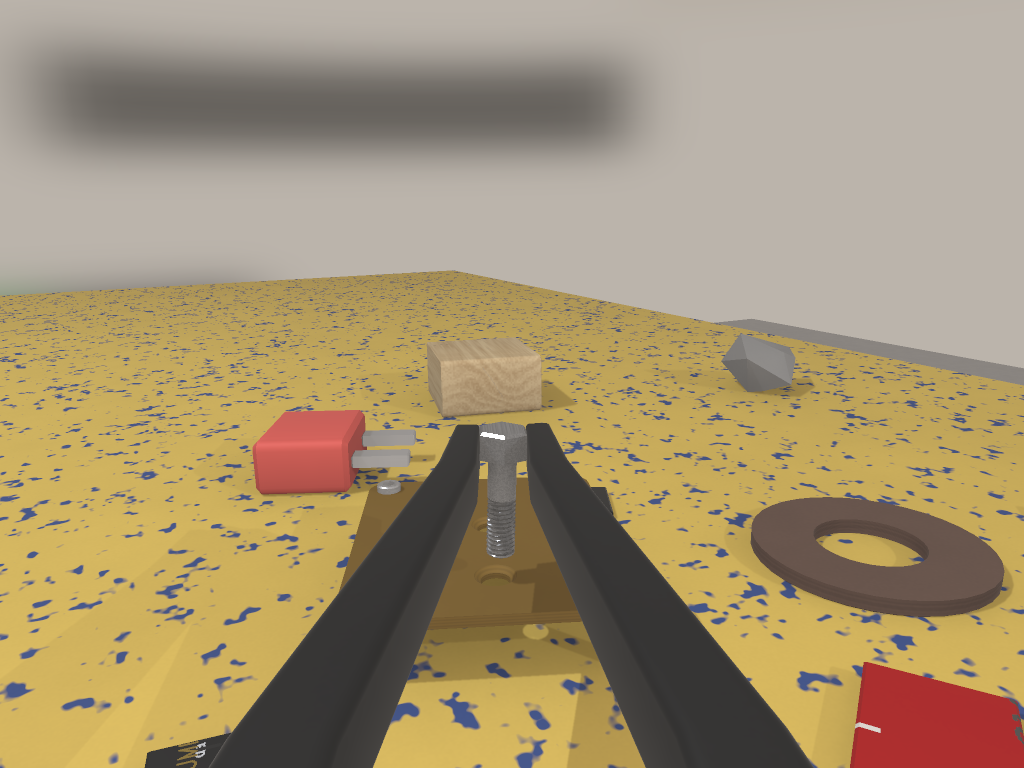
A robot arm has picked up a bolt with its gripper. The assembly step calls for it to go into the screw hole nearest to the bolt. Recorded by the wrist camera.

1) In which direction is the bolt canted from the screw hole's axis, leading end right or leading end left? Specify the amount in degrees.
Left, 2°

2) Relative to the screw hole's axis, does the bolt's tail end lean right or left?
Right

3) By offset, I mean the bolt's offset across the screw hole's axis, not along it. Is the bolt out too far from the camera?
No

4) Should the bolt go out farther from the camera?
Yes

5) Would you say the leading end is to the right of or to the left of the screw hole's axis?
Right

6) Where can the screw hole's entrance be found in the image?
x=495, y=575

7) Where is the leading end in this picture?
x=500, y=552

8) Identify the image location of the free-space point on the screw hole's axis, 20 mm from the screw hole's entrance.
x=493, y=486

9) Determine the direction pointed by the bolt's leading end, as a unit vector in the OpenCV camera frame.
[-0.02, 0.97, 0.24]

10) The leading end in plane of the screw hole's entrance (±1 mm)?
No

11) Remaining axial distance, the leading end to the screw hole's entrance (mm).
6.4 mm

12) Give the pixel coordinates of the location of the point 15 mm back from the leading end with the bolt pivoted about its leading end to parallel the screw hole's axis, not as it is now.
x=499, y=484

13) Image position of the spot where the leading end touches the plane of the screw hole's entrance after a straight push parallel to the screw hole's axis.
x=501, y=579

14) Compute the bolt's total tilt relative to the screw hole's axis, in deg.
2°
